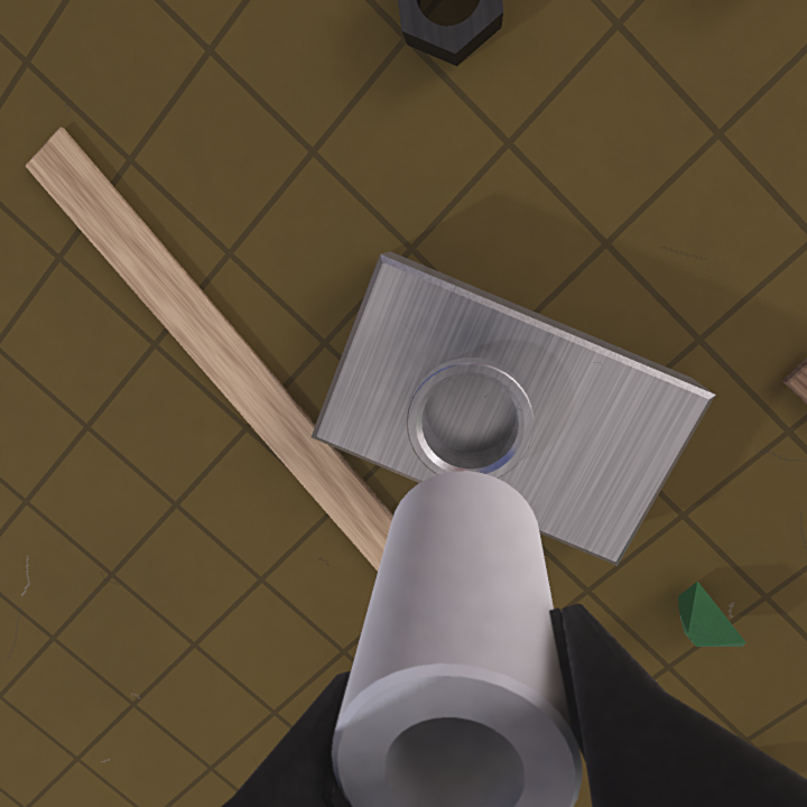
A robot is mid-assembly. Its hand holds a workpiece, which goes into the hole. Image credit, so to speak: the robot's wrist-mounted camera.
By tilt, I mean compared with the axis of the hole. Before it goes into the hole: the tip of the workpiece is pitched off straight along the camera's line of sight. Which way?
Toward the lens
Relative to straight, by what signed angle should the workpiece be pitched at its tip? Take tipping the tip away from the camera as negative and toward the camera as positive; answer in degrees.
-2°
